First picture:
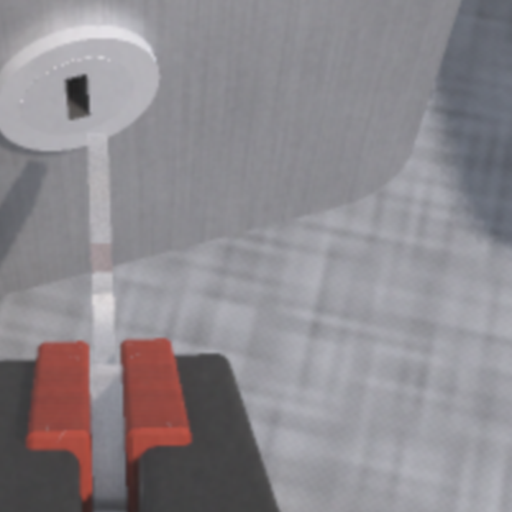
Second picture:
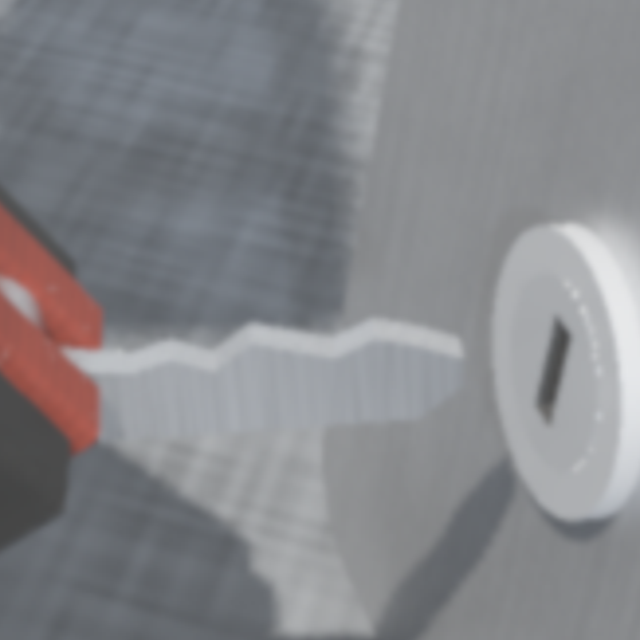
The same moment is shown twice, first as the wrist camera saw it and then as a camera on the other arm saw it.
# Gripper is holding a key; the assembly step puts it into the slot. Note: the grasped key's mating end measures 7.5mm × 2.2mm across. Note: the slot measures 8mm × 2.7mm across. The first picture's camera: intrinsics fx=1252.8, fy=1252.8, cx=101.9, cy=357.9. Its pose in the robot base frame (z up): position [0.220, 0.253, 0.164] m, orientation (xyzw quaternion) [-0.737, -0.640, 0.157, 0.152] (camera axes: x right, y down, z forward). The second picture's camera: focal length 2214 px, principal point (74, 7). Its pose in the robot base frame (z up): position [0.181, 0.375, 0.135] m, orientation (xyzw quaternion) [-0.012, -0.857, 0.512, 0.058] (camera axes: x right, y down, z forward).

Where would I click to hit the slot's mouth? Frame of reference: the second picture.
(553, 371)
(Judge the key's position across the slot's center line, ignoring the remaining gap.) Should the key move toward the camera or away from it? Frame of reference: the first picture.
away
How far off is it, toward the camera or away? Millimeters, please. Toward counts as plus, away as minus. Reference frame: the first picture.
+1.7 mm
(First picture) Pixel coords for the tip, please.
(97, 136)
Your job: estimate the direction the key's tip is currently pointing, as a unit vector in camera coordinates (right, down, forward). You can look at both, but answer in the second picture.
[0.99, -0.09, -0.07]
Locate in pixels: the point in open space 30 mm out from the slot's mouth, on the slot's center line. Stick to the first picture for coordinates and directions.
(151, 319)
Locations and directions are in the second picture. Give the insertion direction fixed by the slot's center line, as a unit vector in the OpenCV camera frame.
[0.97, -0.03, 0.23]
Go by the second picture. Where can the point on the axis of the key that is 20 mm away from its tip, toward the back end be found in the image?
(162, 383)
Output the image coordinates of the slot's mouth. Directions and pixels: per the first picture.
(77, 97)
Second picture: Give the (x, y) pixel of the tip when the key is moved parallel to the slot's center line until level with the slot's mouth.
(560, 354)
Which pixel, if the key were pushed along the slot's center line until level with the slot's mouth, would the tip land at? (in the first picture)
(80, 87)
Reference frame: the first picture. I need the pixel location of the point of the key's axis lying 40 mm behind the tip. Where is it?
(109, 492)
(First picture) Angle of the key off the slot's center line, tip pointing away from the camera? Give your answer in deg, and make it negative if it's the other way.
-10
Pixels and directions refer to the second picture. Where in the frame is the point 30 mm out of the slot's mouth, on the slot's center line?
(126, 402)
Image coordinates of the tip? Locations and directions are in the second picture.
(461, 361)
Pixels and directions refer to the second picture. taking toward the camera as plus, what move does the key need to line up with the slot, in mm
-1.5 mm
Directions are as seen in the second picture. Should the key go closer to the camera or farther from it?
Farther
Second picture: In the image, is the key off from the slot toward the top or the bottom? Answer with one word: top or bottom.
top
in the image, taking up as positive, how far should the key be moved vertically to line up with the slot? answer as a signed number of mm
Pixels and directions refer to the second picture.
-1.1 mm
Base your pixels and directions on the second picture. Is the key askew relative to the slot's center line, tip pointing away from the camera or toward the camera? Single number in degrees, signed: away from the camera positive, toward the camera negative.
-18
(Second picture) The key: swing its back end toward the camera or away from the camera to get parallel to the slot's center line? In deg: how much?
toward, 18°
